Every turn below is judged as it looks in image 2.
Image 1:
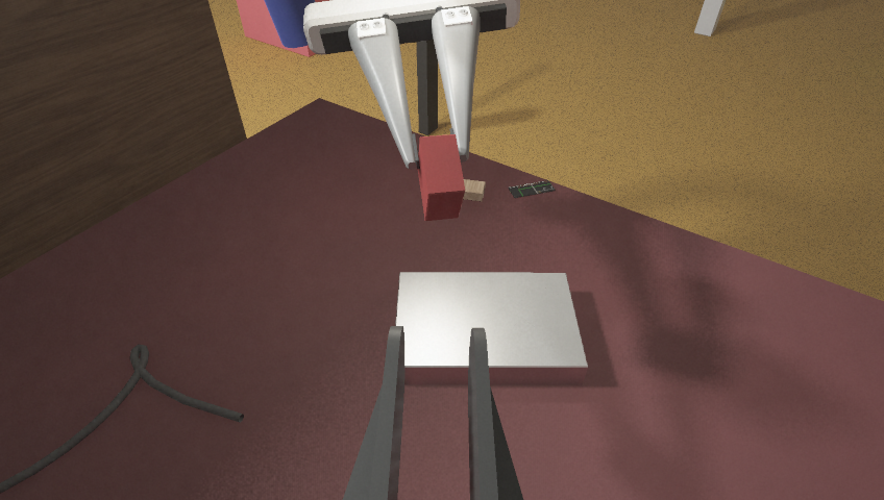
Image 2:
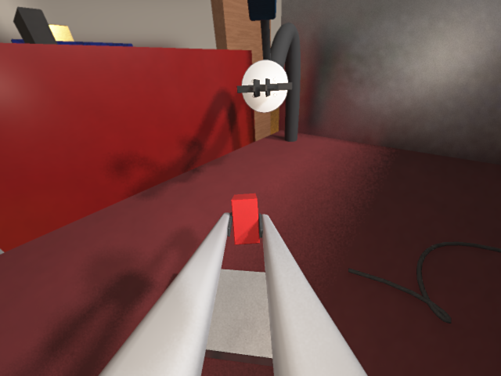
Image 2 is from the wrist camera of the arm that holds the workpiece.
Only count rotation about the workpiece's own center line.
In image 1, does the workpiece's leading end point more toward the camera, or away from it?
Toward
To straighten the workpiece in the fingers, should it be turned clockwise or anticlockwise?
Clockwise
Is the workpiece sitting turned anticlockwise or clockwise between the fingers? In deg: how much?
Anticlockwise, 7 degrees
